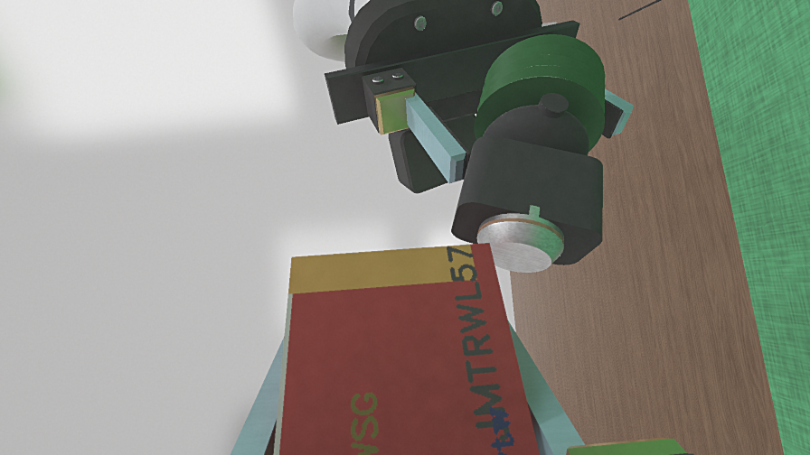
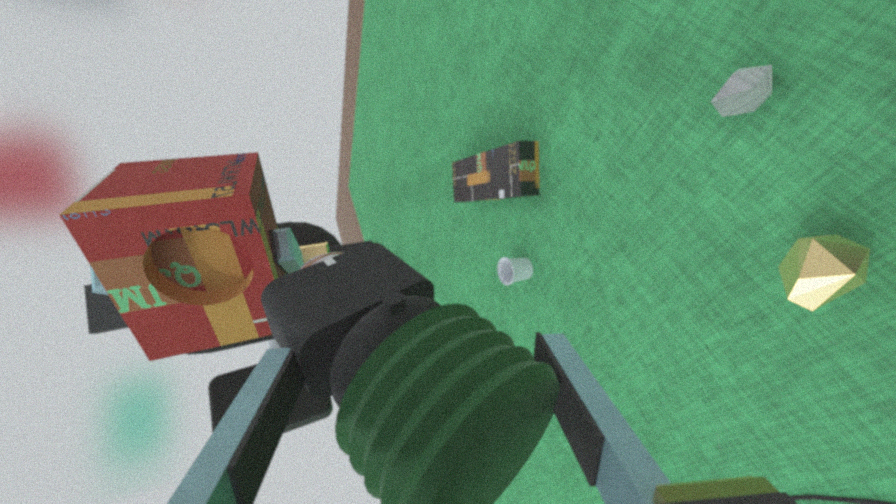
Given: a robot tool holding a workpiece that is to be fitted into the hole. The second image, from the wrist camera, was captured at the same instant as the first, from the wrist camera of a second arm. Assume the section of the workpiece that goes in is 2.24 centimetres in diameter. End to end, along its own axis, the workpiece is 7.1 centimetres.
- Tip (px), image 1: (516, 258)
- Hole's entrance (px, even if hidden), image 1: (404, 294)
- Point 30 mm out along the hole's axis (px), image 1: (396, 204)
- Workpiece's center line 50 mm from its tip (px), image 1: (534, 126)
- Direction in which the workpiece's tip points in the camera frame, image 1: [-0.28, 0.85, -0.45]
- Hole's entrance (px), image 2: (201, 268)
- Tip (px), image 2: (322, 279)
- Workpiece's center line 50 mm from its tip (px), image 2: (425, 388)
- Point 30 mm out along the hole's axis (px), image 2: (175, 344)
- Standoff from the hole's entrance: 5.1 mm
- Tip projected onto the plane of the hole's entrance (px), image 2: (320, 270)
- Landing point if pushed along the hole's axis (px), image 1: (521, 276)
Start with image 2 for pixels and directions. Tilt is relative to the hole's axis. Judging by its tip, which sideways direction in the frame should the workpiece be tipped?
Right
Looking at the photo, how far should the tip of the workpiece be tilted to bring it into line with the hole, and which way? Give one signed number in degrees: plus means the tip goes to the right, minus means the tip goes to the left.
20°
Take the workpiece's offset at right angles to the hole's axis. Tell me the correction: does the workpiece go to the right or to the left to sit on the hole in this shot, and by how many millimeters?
To the left, 31.3 millimeters
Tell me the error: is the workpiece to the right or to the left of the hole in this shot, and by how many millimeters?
To the right, 31.3 millimeters
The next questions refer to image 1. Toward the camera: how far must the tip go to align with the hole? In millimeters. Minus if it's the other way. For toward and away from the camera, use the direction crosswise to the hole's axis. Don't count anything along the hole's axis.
-0.8
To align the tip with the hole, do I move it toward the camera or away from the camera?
Away
